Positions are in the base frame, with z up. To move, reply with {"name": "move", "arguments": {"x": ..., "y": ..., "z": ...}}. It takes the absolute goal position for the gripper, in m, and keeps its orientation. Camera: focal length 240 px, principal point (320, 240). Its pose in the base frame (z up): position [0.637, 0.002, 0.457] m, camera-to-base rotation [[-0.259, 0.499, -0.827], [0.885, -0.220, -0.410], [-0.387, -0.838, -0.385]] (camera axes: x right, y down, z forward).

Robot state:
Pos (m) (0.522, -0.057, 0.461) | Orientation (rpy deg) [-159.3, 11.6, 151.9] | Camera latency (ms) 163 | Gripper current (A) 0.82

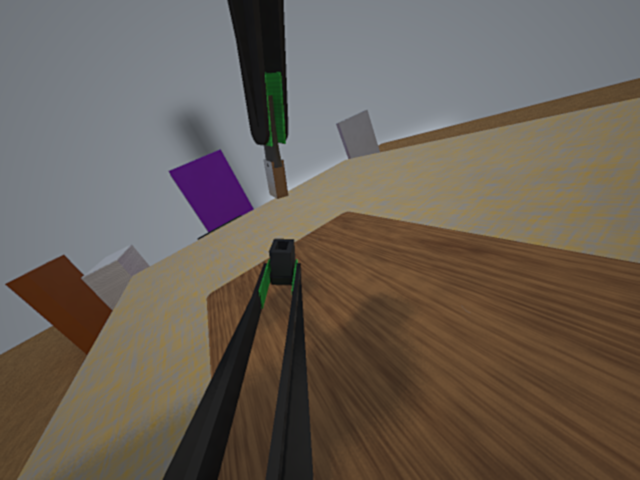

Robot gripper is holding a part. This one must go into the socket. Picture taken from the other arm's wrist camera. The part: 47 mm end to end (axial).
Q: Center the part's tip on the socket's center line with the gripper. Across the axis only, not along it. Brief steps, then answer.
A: Now at (0.522, -0.057, 0.461)
Move by (0.004, 0.001, 0.000)
x: 0.522 + 0.004 = 0.526
y: -0.057 + 0.001 = -0.056
z: 0.461 + 0.000 = 0.461
Final answer: {"name": "move", "arguments": {"x": 0.526, "y": -0.056, "z": 0.461}}
